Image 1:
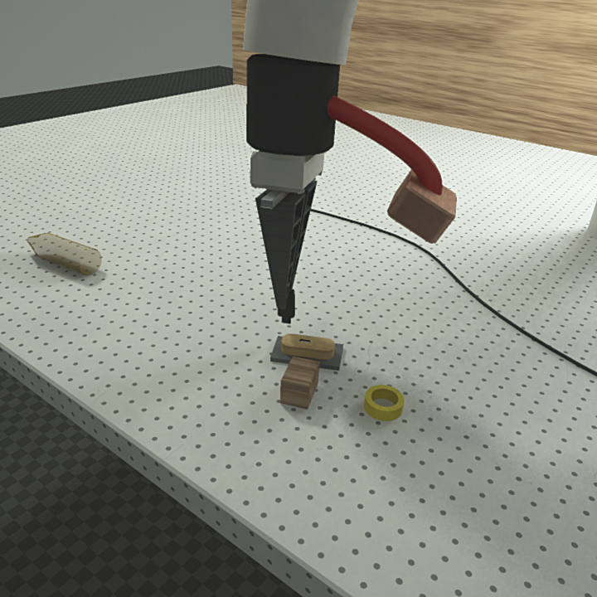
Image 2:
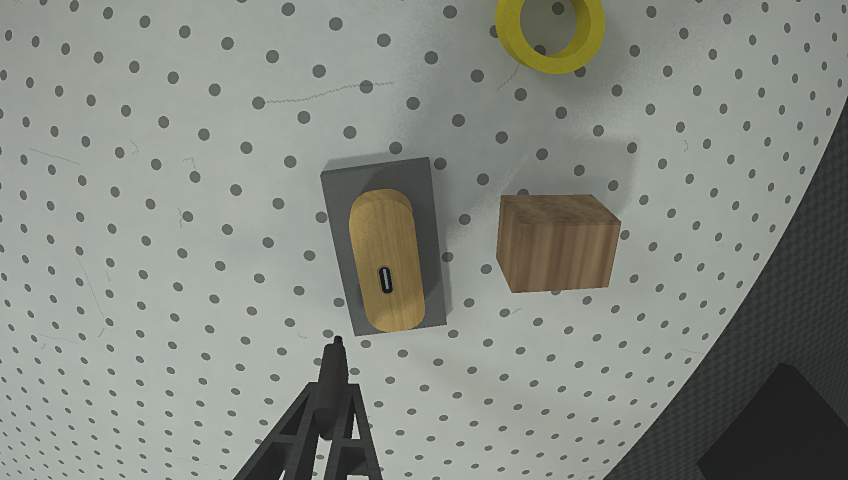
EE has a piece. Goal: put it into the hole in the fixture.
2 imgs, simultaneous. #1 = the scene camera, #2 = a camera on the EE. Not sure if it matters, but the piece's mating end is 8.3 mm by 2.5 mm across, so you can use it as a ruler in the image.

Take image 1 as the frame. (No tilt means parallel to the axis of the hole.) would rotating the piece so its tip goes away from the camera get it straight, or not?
yes
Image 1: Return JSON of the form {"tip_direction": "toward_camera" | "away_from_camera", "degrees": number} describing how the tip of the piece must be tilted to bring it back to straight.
{"tip_direction": "away_from_camera", "degrees": 3}
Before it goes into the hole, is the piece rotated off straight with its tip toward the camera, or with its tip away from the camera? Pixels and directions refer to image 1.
It's rotated with its tip toward the camera.
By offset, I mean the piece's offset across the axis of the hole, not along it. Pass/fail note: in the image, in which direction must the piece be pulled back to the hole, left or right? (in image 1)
Right
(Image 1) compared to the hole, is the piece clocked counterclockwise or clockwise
clockwise
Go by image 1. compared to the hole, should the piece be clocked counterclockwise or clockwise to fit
counterclockwise
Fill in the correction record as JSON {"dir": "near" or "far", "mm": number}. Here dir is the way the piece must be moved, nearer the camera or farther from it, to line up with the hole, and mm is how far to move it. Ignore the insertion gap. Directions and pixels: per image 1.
{"dir": "near", "mm": 19.8}
